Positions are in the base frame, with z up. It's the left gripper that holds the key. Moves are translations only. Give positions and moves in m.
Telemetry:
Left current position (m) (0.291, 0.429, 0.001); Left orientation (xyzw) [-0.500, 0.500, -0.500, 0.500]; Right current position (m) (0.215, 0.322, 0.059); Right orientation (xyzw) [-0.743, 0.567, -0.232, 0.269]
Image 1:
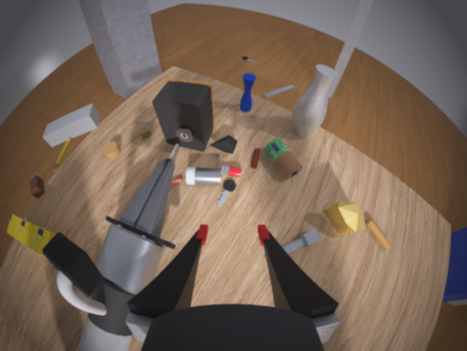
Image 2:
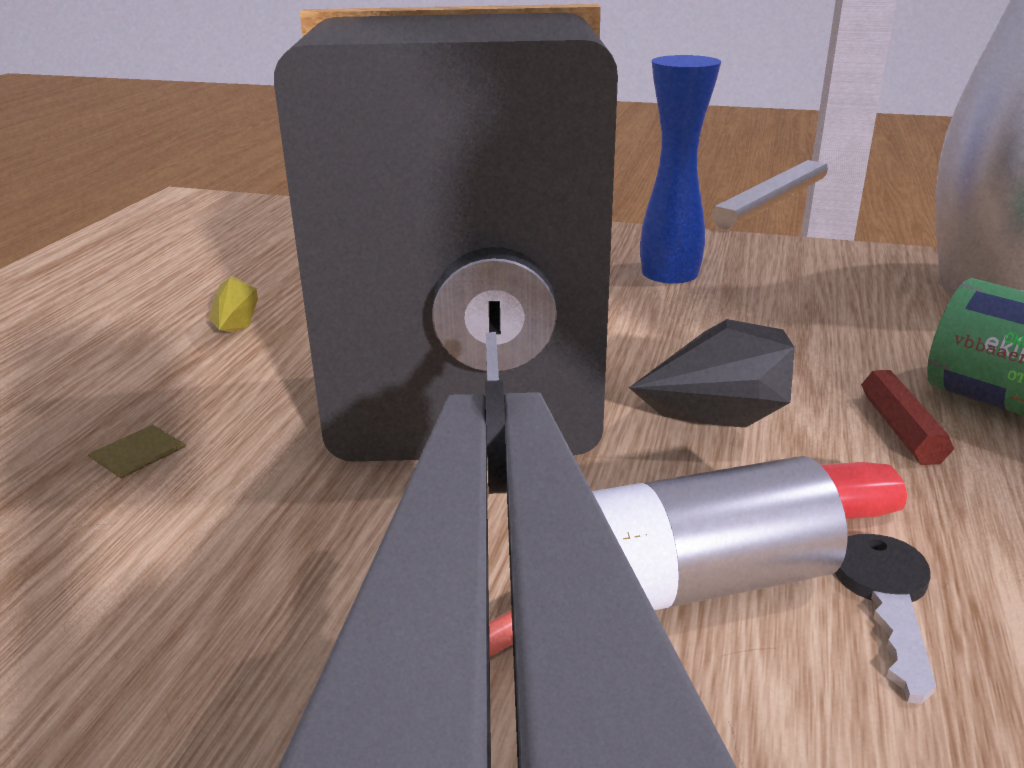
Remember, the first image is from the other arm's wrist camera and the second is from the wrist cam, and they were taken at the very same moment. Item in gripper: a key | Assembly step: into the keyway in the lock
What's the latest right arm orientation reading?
[-0.743, 0.567, -0.232, 0.269]
